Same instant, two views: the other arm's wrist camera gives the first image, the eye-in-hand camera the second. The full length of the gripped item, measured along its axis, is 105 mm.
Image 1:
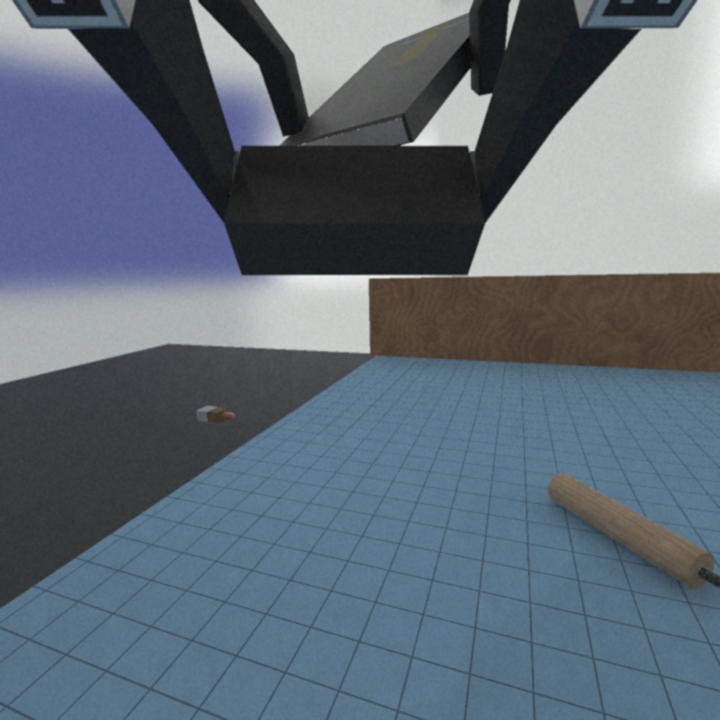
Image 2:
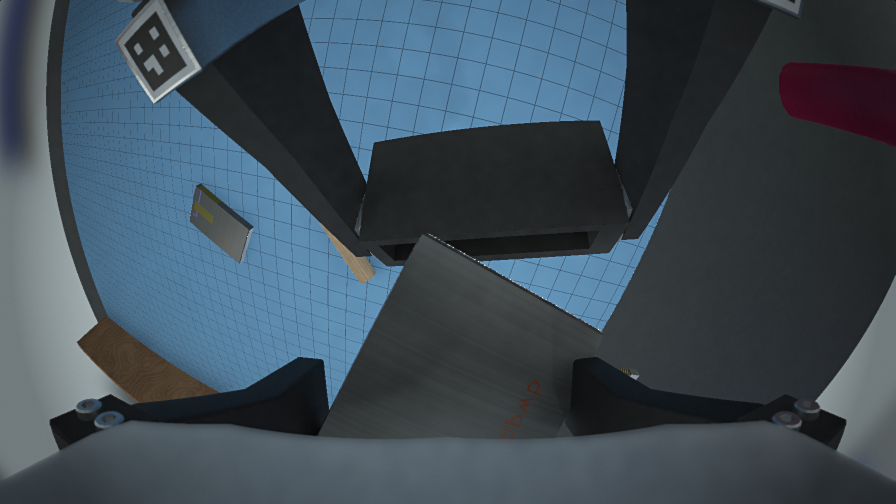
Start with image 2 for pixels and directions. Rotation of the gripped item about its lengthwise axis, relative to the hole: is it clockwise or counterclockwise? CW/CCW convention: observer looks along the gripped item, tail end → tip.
clockwise

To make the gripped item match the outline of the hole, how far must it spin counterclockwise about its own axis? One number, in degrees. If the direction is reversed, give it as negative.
+27

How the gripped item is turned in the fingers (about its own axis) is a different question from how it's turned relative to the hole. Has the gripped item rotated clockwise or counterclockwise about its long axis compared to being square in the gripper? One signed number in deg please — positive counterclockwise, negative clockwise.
-14

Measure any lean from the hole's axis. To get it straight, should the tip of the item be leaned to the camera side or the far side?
Lean it 3° to the far side.

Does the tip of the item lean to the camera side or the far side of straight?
It leans to the camera side, by 3°.

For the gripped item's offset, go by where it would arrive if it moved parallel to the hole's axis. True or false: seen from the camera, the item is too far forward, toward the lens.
True

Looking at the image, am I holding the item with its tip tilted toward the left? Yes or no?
No

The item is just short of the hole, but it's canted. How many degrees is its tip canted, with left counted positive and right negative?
-27°
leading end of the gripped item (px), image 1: (337, 146)
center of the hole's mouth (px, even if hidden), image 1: (359, 172)
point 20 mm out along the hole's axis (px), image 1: (359, 139)
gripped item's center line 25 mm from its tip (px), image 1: (367, 114)
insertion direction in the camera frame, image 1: [0.00, 0.86, -0.51]
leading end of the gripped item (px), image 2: (518, 287)
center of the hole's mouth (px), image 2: (488, 247)
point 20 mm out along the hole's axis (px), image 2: (490, 314)
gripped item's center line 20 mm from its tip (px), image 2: (486, 353)
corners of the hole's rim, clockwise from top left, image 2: (378, 245), (599, 230), (589, 248), (394, 260)
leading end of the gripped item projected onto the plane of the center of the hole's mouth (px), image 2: (515, 243)
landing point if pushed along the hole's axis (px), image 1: (336, 169)
